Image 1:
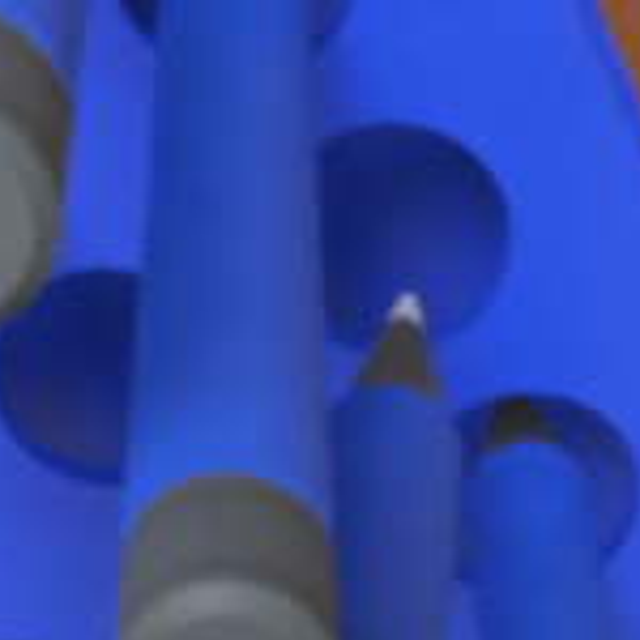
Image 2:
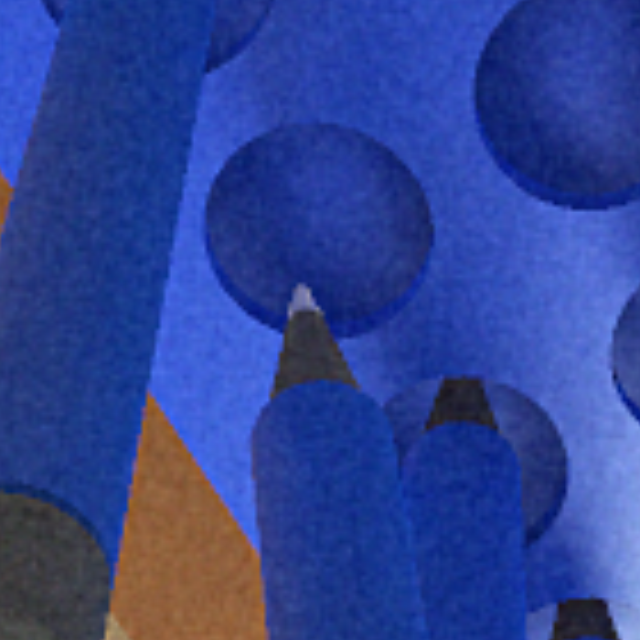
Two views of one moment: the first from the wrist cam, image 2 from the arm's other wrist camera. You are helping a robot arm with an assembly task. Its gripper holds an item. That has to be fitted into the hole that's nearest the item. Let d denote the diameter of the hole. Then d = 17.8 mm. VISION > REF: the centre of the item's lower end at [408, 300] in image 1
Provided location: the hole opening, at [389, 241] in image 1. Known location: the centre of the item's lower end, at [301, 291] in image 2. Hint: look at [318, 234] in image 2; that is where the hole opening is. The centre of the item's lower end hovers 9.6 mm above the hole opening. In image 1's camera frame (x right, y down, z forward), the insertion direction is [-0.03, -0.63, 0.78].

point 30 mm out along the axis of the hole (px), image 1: [407, 437]
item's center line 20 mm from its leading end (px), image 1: [389, 433]
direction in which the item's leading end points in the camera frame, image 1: [0.07, -0.63, 0.78]
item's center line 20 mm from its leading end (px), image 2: [319, 425]
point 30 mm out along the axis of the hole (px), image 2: [302, 428]
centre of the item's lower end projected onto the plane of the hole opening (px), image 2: [306, 234]
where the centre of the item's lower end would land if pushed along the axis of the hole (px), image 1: [402, 242]
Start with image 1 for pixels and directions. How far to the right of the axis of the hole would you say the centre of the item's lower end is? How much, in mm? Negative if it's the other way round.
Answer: +0.9
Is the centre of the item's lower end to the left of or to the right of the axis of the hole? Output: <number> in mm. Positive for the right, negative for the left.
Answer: +0.9
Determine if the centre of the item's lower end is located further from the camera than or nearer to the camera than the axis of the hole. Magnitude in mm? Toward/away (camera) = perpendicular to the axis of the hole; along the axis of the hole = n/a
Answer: 0.2 mm further
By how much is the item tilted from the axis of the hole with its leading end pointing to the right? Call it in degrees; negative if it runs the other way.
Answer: +6
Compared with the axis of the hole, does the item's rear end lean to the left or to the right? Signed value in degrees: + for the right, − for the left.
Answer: -6
